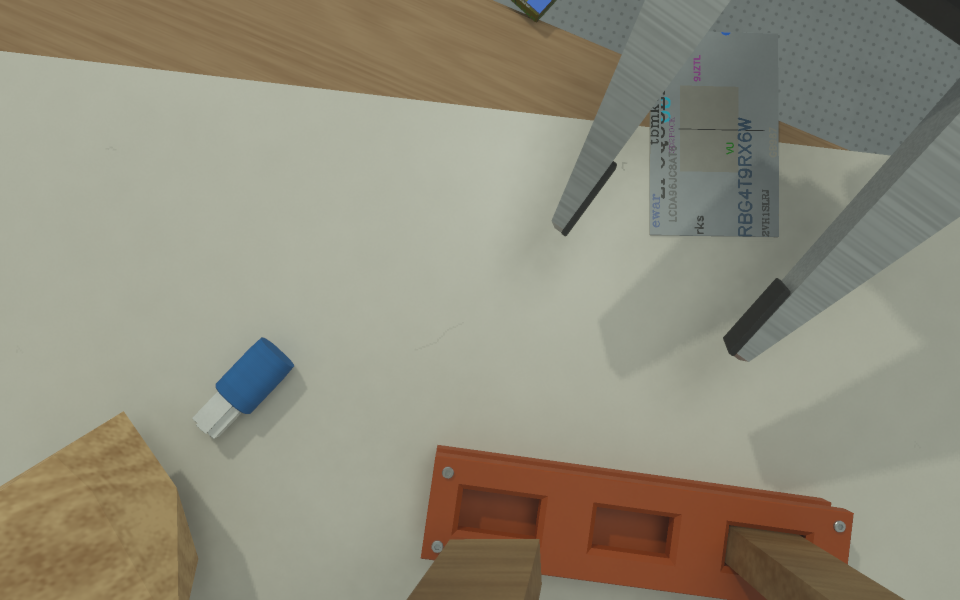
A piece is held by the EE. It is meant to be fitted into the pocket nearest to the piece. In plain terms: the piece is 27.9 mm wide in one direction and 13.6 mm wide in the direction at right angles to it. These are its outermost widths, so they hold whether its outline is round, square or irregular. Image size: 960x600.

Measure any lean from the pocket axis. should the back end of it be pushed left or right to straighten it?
right
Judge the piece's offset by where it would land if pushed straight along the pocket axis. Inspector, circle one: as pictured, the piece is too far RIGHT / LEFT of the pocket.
Left
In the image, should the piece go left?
No
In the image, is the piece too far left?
Yes
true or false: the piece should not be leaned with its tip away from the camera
true
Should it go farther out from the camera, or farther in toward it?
Farther in toward the camera, 1 mm.
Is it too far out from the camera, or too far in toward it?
Too far out from the camera, 1 mm.
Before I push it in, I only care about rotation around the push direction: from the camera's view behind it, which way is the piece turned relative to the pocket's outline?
Counterclockwise
